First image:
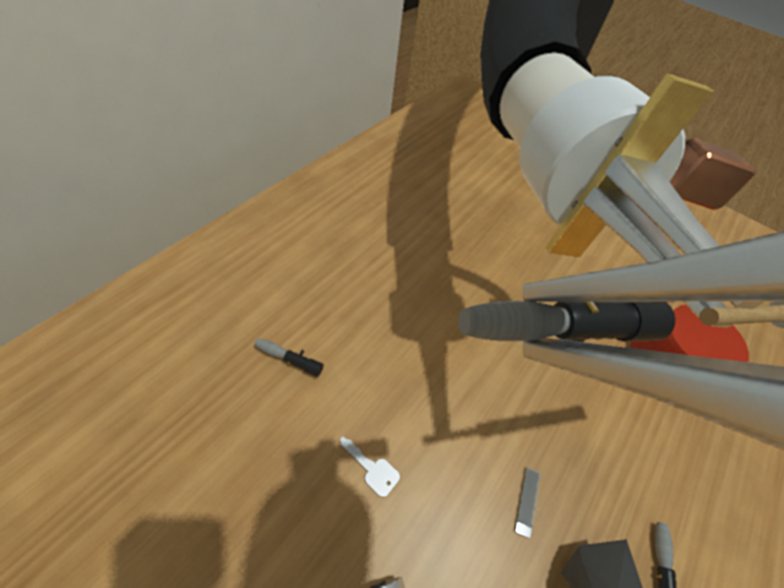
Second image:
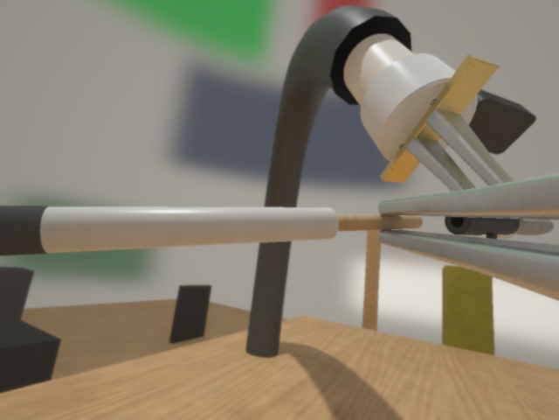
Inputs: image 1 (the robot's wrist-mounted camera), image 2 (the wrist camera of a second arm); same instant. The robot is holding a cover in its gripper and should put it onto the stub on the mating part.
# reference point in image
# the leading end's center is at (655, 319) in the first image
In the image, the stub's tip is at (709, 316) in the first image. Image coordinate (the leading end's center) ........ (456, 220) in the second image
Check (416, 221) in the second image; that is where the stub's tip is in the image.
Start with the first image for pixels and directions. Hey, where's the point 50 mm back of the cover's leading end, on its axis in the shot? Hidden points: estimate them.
(509, 321)
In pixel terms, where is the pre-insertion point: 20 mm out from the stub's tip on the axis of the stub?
(666, 318)
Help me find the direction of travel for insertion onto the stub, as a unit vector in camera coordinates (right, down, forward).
[0.93, -0.01, 0.35]
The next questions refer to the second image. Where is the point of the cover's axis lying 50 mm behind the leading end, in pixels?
(529, 224)
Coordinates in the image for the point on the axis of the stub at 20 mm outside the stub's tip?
(449, 220)
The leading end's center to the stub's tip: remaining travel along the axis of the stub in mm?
25.1 mm
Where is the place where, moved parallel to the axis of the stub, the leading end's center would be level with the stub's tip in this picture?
(416, 221)
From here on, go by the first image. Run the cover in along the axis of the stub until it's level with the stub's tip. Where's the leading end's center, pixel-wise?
(709, 316)
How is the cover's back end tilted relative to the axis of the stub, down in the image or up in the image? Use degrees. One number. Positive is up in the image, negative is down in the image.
1.4
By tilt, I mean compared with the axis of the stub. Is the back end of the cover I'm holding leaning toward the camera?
No.
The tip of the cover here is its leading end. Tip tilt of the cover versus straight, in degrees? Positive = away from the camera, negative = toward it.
-5.1°
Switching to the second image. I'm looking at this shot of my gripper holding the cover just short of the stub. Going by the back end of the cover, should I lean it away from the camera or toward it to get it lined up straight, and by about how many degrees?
Away from the camera, 3.9°
